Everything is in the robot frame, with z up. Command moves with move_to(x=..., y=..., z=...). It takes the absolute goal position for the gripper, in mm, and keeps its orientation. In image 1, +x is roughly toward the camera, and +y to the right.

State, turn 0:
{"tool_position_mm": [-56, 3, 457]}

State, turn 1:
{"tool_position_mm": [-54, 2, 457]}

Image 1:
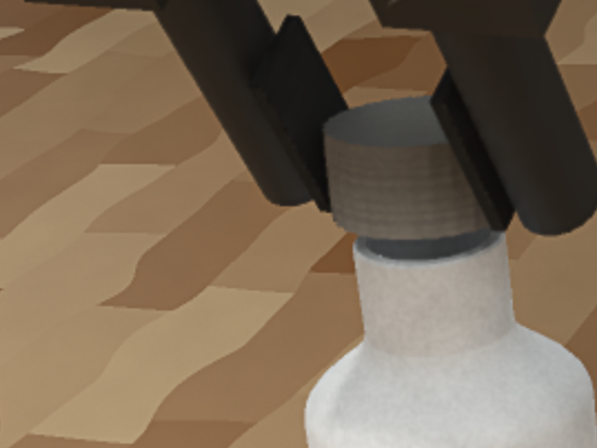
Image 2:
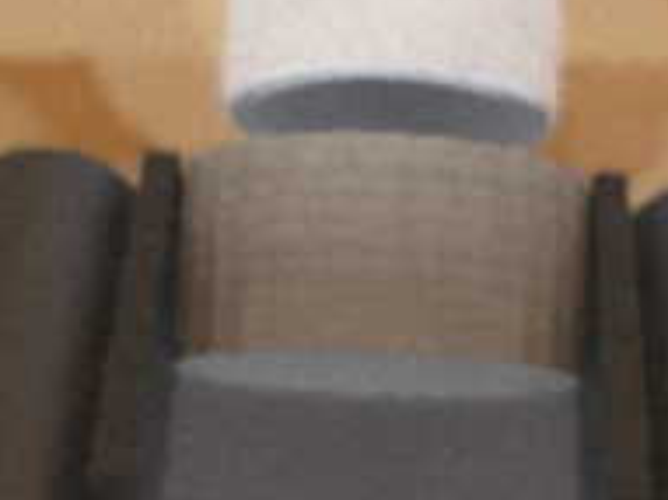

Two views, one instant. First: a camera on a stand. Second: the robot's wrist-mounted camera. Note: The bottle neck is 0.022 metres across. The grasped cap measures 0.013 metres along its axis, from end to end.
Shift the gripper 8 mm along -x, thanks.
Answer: move_to(x=-62, y=2, z=457)

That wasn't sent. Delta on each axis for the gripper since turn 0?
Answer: [2, -1, 0]

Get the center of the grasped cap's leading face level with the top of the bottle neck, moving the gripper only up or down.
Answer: move_to(x=-54, y=2, z=453)
